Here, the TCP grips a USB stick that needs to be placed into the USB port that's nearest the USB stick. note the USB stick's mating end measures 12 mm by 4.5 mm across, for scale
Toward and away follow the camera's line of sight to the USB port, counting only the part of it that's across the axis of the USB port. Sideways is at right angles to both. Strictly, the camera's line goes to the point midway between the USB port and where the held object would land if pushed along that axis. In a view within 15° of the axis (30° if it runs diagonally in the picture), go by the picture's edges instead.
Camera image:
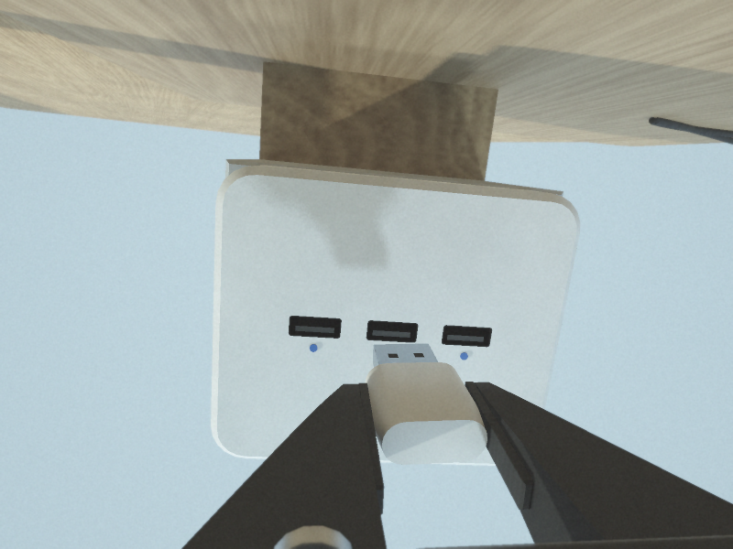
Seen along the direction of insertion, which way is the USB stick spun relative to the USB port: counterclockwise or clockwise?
It's spun counterclockwise.
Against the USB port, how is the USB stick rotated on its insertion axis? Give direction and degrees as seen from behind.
Anticlockwise 4°
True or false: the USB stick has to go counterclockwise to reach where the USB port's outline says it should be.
False.
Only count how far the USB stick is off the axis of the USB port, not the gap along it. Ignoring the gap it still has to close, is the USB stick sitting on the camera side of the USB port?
Yes
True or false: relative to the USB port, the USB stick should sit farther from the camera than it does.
True
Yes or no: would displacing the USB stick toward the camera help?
No
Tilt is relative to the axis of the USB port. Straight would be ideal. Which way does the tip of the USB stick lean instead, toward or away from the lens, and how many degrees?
Toward the lens, 3°
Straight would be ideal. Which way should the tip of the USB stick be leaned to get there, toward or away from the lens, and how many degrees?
Away from the lens, 3°
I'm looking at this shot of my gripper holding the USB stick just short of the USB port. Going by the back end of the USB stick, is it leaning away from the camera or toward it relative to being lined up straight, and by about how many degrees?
Away from the camera, 3°
